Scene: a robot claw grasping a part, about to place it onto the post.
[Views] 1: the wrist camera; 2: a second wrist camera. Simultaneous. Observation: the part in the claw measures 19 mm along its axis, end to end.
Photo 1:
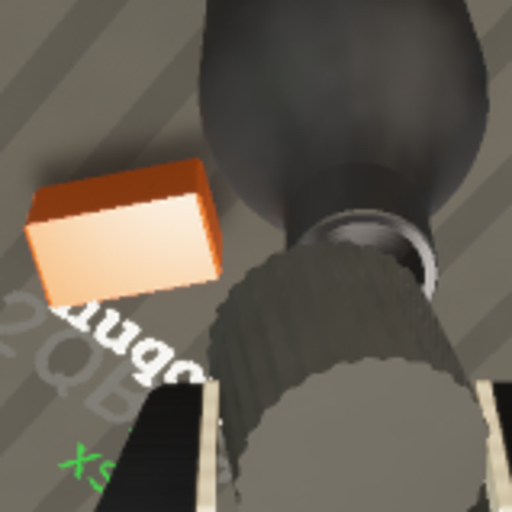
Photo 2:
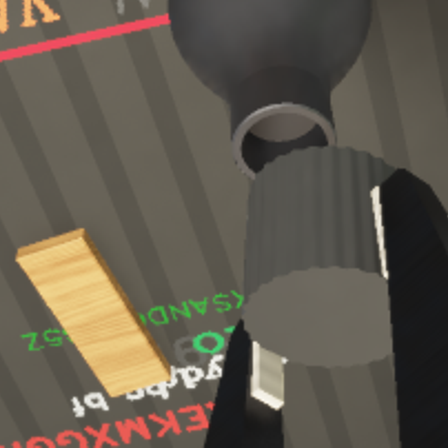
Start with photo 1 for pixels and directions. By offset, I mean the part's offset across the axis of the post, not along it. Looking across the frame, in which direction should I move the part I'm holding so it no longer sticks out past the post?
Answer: To the right.
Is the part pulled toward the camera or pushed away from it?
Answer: pulled
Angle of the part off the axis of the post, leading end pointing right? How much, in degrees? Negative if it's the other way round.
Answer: -10
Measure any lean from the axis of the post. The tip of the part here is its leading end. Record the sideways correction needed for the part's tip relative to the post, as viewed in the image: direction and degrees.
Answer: Right, 10°
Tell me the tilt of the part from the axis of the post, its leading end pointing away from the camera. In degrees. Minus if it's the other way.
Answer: +1
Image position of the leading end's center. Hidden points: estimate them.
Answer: (320, 340)
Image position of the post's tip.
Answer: (362, 277)
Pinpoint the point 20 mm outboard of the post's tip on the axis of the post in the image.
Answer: (376, 399)
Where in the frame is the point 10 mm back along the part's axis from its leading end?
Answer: (343, 404)
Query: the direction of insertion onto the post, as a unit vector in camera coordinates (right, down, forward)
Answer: [0.00, -0.35, 0.94]
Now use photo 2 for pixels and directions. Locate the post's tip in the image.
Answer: (284, 147)
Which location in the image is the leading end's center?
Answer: (327, 198)
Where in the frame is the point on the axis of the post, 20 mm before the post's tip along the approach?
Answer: (294, 242)
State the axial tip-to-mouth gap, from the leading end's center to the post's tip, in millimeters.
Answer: 14.3
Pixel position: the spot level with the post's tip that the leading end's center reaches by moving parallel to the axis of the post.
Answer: (317, 133)
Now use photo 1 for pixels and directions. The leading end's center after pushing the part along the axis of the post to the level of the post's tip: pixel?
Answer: (315, 257)
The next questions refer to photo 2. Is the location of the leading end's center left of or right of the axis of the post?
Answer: right
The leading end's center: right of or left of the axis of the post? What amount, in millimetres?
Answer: 5.5 mm right
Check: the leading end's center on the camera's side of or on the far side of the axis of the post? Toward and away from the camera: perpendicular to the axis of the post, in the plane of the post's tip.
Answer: camera's side
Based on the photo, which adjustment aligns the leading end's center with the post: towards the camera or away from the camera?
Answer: away
